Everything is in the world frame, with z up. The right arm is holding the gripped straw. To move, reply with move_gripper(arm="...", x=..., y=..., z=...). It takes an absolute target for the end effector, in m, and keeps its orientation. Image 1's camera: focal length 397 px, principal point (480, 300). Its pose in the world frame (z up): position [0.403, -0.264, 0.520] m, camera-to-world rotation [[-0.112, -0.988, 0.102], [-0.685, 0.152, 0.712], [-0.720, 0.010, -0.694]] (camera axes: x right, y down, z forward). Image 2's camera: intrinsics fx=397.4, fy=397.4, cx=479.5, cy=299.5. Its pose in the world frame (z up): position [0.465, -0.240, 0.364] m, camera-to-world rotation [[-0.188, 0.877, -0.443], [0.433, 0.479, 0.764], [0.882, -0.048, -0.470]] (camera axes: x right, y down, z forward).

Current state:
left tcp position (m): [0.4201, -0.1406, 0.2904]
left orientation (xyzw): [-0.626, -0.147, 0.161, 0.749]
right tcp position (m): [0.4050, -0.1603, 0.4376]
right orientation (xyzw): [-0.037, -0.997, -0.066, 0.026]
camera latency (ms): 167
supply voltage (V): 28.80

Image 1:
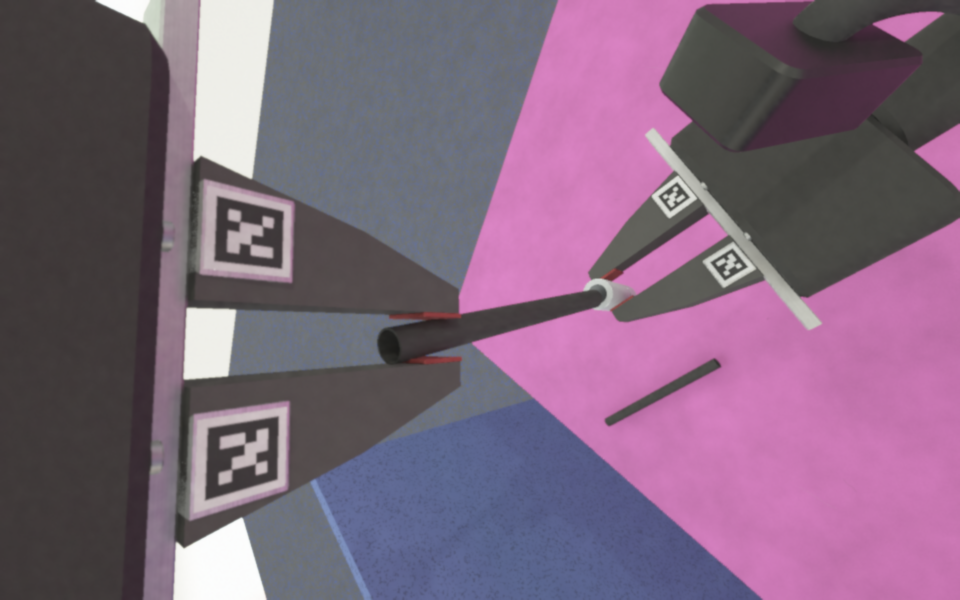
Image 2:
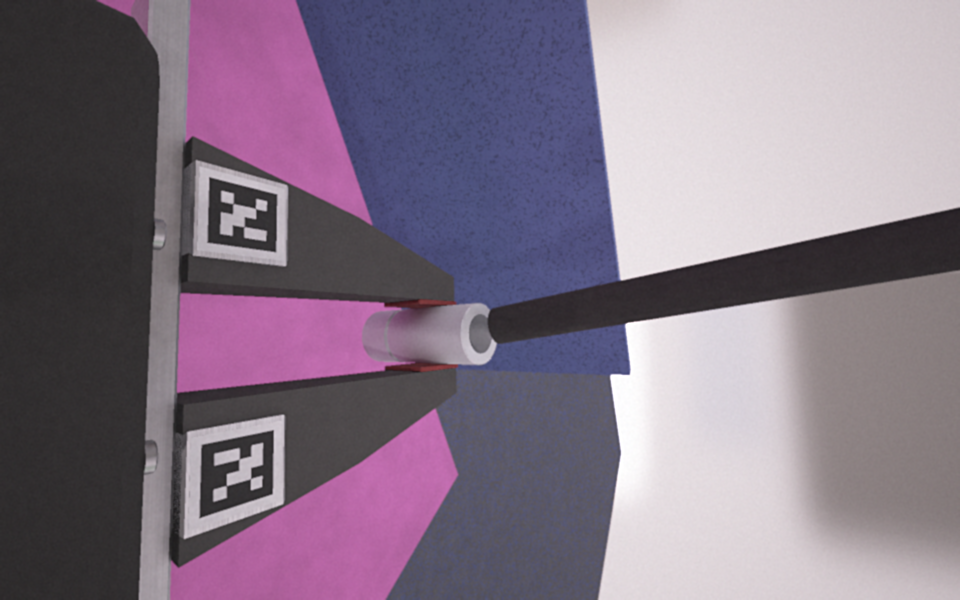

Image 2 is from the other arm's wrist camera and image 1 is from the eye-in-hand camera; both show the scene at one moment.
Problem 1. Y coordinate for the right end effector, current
-0.1603

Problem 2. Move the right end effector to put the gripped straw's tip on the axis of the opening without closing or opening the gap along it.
move_gripper(arm="right", x=0.4079, y=-0.1612, z=0.4373)

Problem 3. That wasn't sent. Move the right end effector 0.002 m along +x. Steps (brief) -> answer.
Now at [0.4050, -0.1603, 0.4376]
Move by [0.0020, 0.0000, 0.0000]
x: 0.4050 + 0.0020 = 0.4070
y: -0.1603 + 0.0000 = -0.1603
z: 0.4376 + 0.0000 = 0.4376
Answer: move_gripper(arm="right", x=0.4070, y=-0.1603, z=0.4376)
